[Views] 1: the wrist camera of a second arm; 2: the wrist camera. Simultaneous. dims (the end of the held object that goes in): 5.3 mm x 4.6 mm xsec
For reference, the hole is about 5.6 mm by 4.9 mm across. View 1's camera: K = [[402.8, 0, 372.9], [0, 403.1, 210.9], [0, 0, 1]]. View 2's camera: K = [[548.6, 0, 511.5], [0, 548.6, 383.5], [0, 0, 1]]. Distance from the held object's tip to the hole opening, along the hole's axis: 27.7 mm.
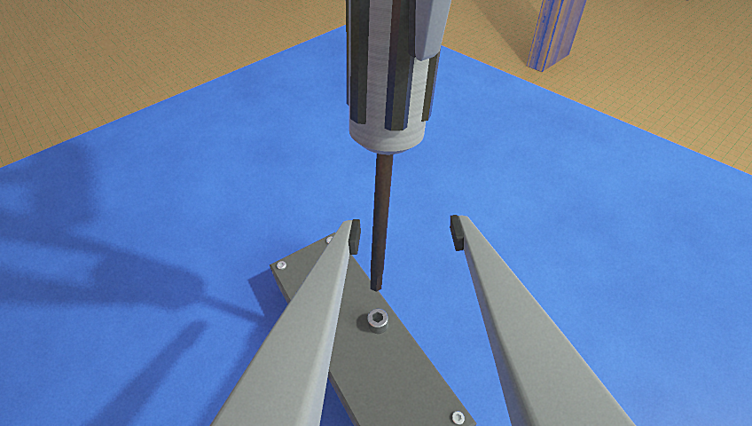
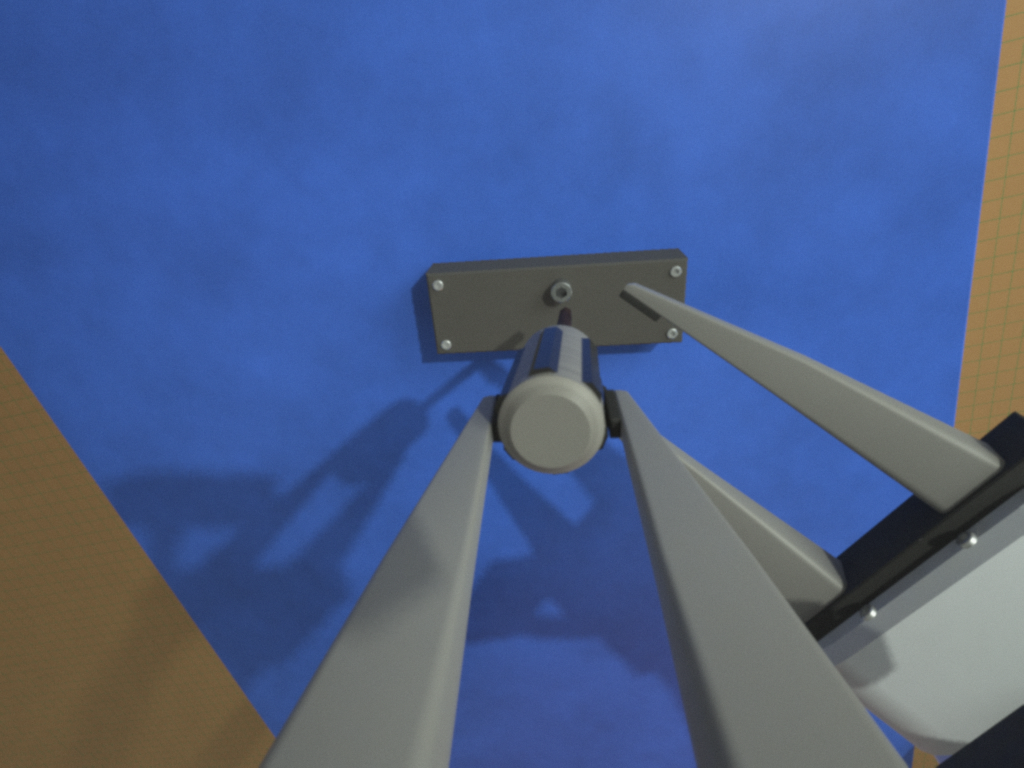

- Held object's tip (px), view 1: (375, 287)
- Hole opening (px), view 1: (377, 317)
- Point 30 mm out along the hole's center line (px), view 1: (374, 282)
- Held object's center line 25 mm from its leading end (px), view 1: (378, 244)
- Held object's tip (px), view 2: (565, 313)
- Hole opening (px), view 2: (561, 292)
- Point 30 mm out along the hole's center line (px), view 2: (563, 314)
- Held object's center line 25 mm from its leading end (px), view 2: (563, 326)
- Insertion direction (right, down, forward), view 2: [0.05, -0.45, 0.89]
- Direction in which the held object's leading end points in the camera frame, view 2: [0.12, -0.32, 0.94]
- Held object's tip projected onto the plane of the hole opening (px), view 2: (563, 293)
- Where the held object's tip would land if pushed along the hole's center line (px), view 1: (378, 318)
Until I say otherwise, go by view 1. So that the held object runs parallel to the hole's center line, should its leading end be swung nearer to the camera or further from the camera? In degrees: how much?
7° further
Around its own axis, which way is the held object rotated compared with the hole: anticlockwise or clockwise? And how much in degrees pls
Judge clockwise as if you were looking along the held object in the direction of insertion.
0°
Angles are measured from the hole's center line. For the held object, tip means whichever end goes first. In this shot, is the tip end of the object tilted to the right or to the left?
It's tilted to the left.
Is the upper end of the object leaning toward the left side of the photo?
No
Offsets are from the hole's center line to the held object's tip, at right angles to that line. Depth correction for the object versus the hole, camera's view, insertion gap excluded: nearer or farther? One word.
farther
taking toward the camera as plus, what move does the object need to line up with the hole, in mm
-0.8 mm
